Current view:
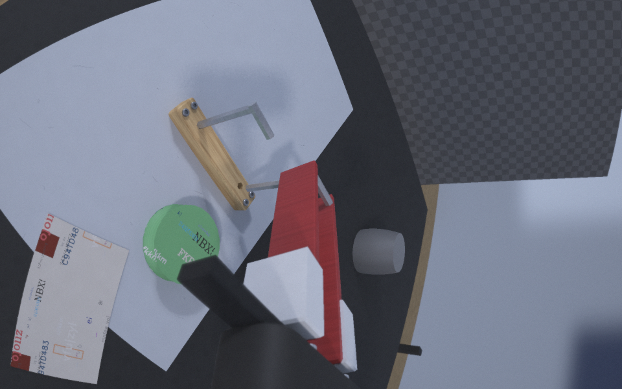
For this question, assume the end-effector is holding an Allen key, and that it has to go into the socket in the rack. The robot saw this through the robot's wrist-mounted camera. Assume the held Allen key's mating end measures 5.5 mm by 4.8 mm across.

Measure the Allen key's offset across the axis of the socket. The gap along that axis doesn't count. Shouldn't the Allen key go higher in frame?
Yes
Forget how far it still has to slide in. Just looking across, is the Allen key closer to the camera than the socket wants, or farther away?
closer
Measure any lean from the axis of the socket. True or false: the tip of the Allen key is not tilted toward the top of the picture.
True
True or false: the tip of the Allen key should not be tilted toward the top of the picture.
False
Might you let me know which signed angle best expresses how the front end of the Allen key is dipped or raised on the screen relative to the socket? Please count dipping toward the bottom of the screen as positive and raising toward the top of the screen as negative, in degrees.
+2.7°
